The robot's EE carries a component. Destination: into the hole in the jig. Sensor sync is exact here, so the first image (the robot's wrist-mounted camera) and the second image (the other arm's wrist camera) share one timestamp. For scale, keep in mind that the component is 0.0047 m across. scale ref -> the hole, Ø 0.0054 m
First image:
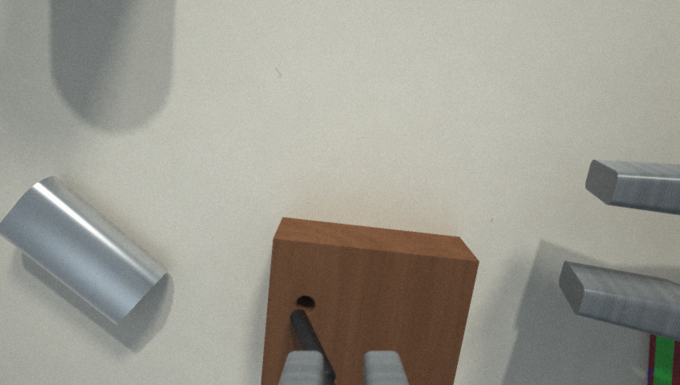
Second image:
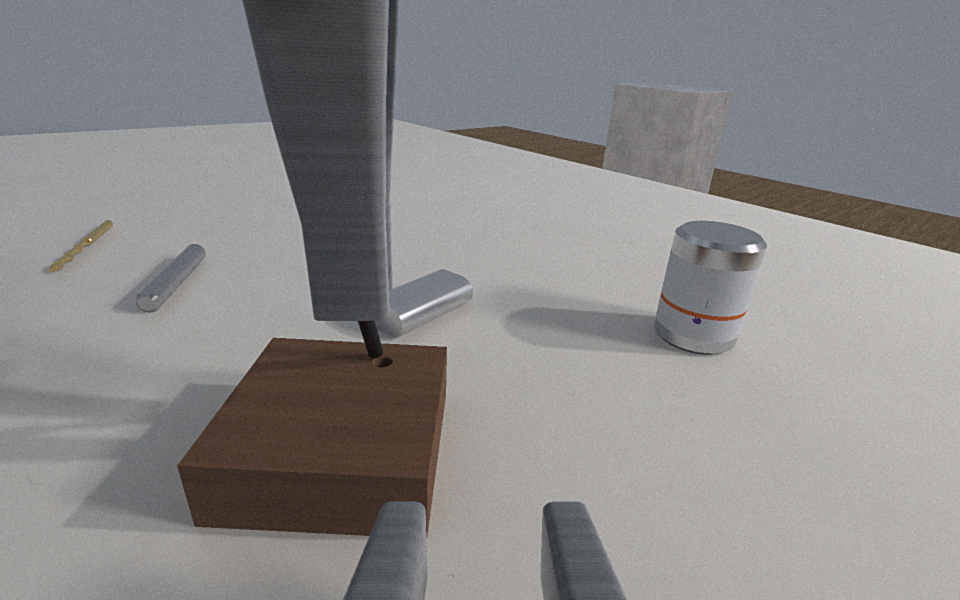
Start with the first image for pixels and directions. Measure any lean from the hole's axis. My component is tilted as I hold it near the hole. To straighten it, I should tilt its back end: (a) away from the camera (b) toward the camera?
b
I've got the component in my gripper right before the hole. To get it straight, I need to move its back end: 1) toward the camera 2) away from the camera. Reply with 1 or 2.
1
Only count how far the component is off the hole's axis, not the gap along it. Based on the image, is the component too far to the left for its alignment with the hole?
Yes
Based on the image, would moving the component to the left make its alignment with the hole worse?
Yes
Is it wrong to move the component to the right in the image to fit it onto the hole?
No
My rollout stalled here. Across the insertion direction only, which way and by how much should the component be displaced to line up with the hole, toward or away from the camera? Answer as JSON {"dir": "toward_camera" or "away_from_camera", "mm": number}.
{"dir": "toward_camera", "mm": 2.5}
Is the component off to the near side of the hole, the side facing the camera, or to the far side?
far
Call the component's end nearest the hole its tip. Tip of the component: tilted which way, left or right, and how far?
22° to the left
